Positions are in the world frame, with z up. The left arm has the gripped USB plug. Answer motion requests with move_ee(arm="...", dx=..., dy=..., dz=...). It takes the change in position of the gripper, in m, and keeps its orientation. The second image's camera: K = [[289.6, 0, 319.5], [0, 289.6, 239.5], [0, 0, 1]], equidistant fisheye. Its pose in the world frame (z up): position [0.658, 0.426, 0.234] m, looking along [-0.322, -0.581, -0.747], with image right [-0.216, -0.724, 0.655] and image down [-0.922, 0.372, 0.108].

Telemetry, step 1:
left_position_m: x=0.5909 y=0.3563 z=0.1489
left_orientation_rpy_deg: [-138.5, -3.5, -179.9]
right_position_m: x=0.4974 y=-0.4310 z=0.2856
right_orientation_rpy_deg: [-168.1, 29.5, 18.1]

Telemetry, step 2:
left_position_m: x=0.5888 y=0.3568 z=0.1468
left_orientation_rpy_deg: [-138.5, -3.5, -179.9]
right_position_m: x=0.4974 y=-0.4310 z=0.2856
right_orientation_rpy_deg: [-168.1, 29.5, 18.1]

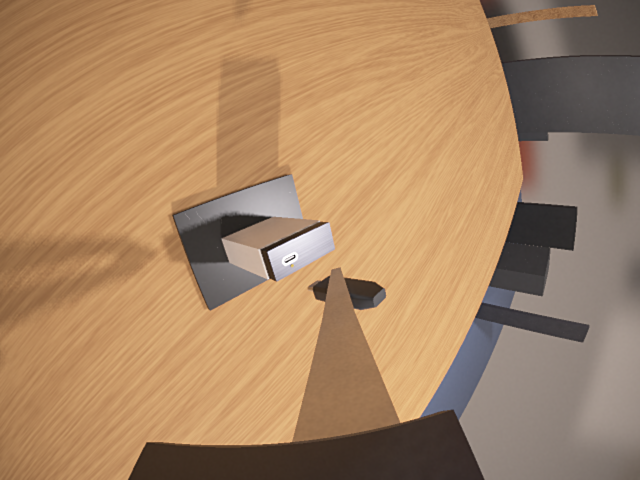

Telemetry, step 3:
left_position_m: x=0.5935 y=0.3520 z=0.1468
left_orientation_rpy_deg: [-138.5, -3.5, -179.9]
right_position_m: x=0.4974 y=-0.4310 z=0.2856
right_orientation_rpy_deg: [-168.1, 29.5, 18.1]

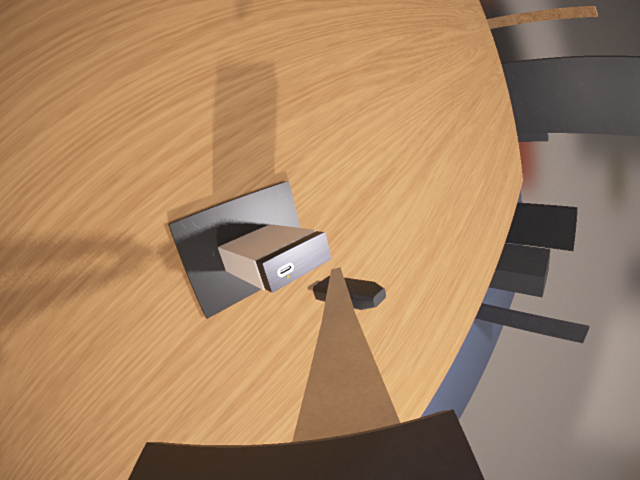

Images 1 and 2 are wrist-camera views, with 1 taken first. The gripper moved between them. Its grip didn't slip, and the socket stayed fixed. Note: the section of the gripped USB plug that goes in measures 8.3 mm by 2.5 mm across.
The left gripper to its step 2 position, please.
move_ee(arm="left", dx=-0.0047, dy=0.0048, dz=0.0000)

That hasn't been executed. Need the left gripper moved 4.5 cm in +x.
move_ee(arm="left", dx=0.0450, dy=0.0000, dz=0.0000)
